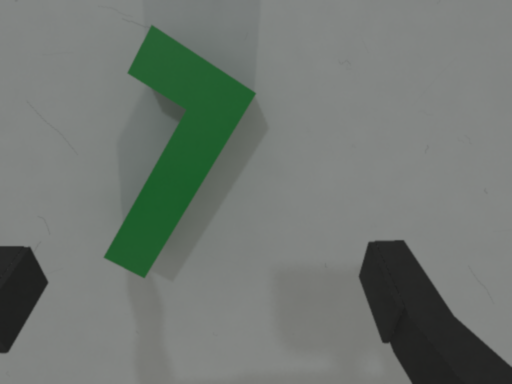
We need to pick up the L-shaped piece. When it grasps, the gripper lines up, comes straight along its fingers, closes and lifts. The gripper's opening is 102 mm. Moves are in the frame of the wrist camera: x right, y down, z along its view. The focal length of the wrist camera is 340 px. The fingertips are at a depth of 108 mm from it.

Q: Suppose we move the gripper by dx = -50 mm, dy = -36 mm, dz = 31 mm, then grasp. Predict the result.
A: A finger hits the L-shaped piece on the way in.

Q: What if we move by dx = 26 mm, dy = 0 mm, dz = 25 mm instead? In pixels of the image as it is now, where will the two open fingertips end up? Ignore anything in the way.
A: (149, 250) and (408, 246)

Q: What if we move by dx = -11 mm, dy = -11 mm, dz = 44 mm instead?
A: (78, 218) and (308, 215)

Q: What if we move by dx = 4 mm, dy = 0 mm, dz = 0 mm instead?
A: (52, 264) and (374, 259)
